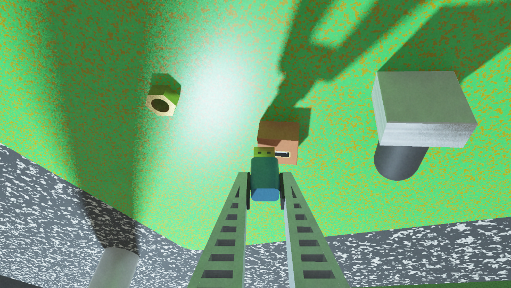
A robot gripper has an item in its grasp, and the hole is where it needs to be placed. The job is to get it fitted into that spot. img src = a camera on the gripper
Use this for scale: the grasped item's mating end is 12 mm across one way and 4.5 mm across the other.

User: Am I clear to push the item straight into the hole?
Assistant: No. Tilt the item's back end 6° to the left and 14° away from the viewer, pivoting on its tip. Twist it 2° anticlockwise, as seen from its back end. Move the item 9.0 mm to the right and 6.0 mm away from the viewer. Then push it straight in.
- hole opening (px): (278, 154)
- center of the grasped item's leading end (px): (264, 149)
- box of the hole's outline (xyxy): [268, 150, 289, 157]
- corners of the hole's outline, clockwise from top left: (268, 150), (289, 152), (289, 157), (268, 155)
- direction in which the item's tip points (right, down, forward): [0.01, -0.61, 0.80]
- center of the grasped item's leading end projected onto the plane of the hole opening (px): (264, 146)
